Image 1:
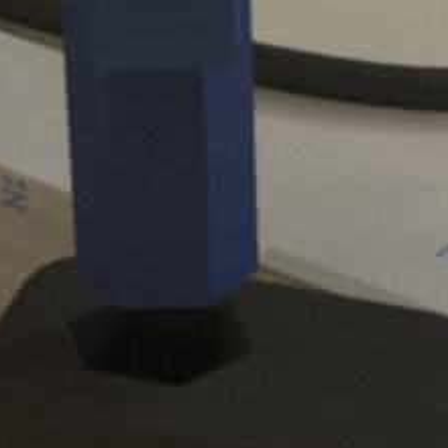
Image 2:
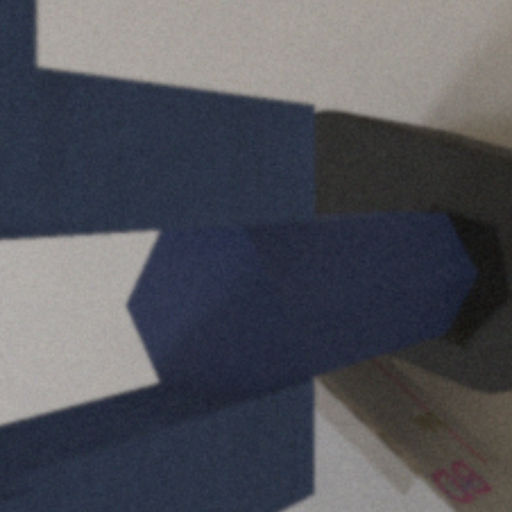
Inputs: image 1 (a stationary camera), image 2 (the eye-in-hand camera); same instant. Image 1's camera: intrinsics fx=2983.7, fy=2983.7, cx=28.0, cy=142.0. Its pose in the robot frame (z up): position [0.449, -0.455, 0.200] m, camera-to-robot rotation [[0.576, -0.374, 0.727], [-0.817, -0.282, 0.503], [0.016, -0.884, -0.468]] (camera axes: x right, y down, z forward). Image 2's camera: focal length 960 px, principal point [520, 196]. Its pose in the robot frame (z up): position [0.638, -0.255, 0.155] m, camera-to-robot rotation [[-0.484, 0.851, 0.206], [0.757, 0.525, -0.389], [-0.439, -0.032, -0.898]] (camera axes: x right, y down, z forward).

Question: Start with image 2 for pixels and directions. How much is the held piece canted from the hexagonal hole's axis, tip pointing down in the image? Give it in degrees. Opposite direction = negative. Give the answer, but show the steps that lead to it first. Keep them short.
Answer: Tip at [414, 272]
30 mm back along its center line: [287, 295]
If it were straight, that would be at [269, 282]
The difference has a component of 13.9 px down in the image
At about 9.05 px/mm, that's 13.9 / 9.05 = 1.5 mm
Its tail end leans asin(1.5 / 30) = 3° that way, so its tip points up in the image
Answer: -3
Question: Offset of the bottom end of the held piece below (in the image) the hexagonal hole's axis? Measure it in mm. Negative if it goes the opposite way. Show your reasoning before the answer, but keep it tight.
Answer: Tip at [414, 272], hexagonal hole at [450, 274]
Gap along the axis ≈ 8.1 mm
Pushed straight in, it lands at [444, 270]
Its miss has a component of 5.0 px up in the image
Scale that way ≈ 6.83 px/mm
Offset = 5.0 / 6.83 = 0.7 mm
Answer: -0.7
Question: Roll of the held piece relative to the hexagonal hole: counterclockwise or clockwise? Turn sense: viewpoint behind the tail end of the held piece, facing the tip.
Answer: counterclockwise
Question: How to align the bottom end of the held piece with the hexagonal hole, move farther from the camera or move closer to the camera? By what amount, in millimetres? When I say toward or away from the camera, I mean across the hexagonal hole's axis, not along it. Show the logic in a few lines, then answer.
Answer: Image 2: tip at [414, 272], hexagonal hole at [450, 274]
Image 1: tip at [167, 270], hexagonal hole at [154, 332]
Let g be the gap along the axis, d the offset away from image 2's camera, and s the offset downward in image 2
s ≈ -0.7 mm
In image 2 it looks 4.9 mm out along the axis: 0.5 g + 0.86 d = 4.9
In image 1 it looks 6.6 mm out along the axis: 0.85 g + 0.05 d + 0.52 s = 6.6
Solving: g = 8.1 mm, d = 1.0 mm
Answer: closer, 1.0 mm
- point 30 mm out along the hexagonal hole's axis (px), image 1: [165, 82]
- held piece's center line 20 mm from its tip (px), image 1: [159, 97]
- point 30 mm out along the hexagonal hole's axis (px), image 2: [322, 284]
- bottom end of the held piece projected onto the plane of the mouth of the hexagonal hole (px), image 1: [164, 335]
